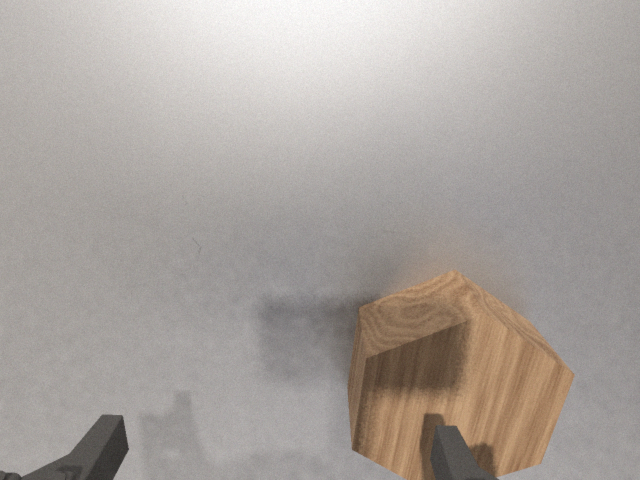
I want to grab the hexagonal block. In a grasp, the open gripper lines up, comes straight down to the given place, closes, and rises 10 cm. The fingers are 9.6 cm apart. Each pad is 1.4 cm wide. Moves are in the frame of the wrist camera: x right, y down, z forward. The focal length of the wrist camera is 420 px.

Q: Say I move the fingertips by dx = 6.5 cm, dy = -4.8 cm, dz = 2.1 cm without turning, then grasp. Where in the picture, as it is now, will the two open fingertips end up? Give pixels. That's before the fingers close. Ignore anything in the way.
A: [330, 275] and [594, 283]

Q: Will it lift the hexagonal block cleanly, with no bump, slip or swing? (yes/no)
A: no

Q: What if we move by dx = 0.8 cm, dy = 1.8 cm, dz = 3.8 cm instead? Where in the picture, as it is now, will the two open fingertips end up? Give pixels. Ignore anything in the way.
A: [190, 435] and [428, 442]

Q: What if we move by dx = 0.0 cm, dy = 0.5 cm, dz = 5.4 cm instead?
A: [182, 388] and [400, 395]
